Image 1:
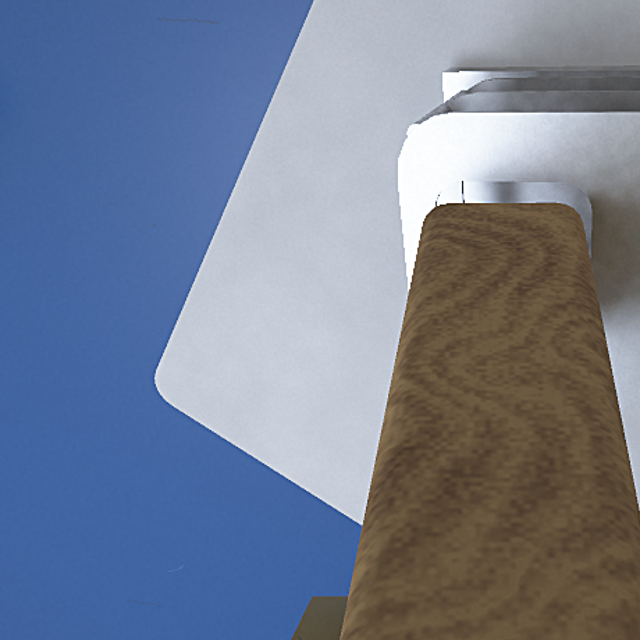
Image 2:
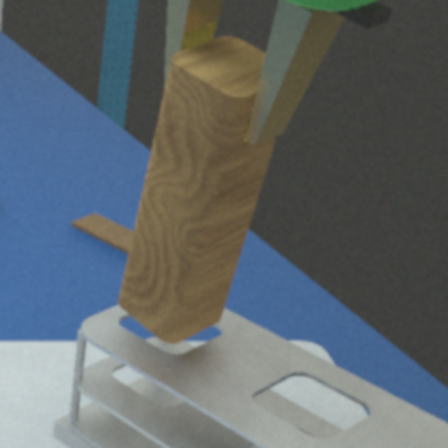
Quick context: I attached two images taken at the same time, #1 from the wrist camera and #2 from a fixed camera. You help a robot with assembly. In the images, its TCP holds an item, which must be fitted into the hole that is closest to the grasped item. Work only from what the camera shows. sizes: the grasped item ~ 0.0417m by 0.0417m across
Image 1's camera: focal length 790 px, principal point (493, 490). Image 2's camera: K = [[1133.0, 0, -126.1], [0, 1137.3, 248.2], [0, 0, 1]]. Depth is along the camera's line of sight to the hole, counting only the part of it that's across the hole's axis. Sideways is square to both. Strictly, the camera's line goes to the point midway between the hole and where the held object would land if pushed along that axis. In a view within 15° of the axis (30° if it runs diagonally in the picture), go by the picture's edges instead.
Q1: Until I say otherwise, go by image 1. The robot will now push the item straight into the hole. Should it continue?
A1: No. Swing the item's rear end 11.8° left, pivoting on its tip. Twist it 2.1° counterclockwise, as seen from its rear end. Move the item 1.8 mm closer to the camera. Then slide it straight in.
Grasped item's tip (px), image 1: (502, 280)
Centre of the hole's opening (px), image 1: (513, 262)
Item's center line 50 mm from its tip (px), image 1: (502, 382)
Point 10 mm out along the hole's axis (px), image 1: (506, 274)
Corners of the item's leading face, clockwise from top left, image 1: (419, 203), (586, 202), (575, 348), (429, 348)
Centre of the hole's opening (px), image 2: (170, 325)
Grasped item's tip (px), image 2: (169, 308)
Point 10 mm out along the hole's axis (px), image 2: (172, 309)
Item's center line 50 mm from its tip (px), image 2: (189, 233)
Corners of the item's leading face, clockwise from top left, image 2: (112, 300), (169, 272), (227, 317), (169, 348)
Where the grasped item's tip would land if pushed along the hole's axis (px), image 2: (166, 325)
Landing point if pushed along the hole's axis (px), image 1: (509, 267)
